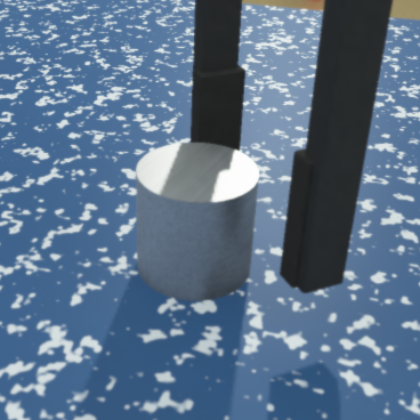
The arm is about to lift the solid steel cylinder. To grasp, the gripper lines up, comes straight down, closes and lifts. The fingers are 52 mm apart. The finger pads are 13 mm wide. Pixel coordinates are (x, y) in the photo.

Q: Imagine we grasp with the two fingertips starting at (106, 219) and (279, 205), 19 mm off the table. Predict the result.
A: It's held firmly, and lifts cleanly.
